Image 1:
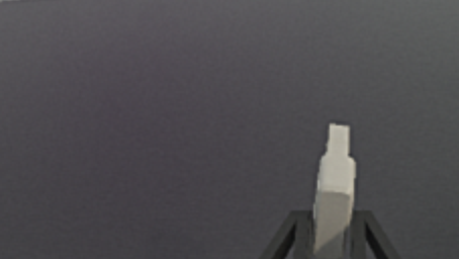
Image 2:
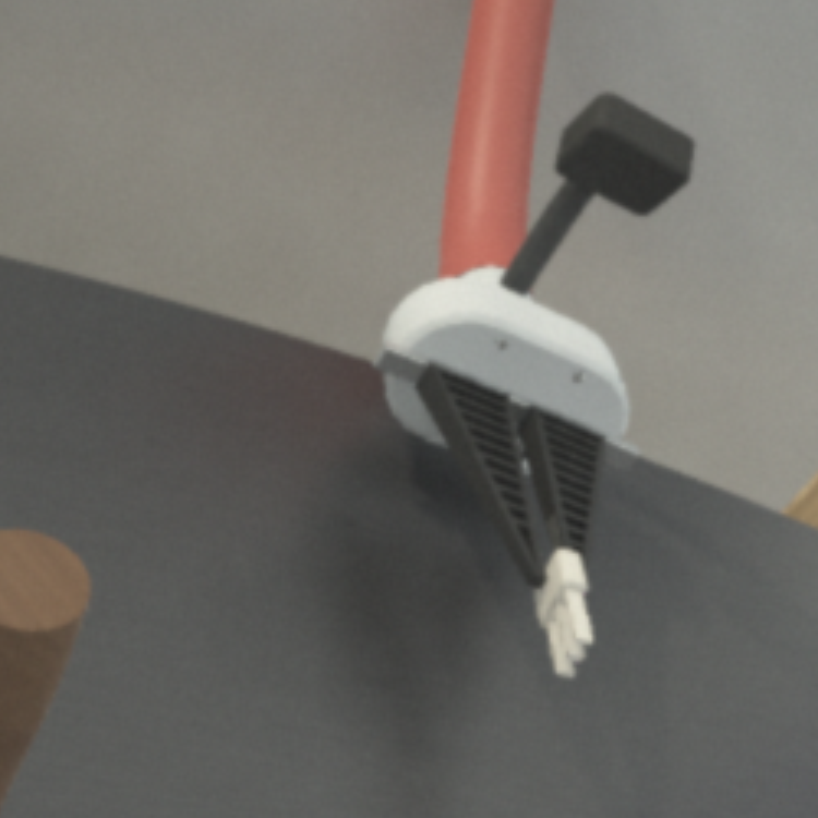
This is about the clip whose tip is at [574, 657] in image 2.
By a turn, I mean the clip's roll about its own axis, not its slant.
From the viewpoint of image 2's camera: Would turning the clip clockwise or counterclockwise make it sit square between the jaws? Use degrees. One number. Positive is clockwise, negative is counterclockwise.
8

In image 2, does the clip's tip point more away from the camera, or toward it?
toward

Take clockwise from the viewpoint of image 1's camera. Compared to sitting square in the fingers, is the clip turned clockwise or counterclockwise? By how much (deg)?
8 degrees clockwise
